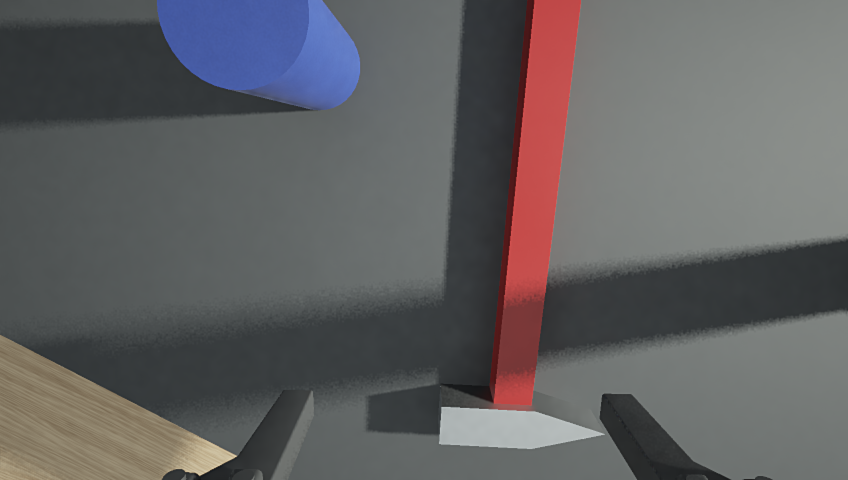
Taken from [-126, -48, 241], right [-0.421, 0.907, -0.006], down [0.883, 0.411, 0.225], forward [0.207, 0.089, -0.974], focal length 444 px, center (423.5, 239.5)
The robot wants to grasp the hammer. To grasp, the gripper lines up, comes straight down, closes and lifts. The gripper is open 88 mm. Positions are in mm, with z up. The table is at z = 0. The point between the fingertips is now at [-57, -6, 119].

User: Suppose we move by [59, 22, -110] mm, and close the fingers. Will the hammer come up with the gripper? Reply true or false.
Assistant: false

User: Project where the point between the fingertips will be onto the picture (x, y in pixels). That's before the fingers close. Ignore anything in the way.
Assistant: [433, 389]

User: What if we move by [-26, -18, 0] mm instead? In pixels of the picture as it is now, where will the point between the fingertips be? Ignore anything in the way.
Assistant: [438, 310]

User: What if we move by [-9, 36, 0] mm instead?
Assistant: [573, 426]

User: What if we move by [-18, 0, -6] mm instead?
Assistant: [481, 346]

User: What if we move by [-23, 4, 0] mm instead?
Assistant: [502, 348]

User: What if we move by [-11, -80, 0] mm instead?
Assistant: [220, 268]

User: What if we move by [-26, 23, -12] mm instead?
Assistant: [554, 346]
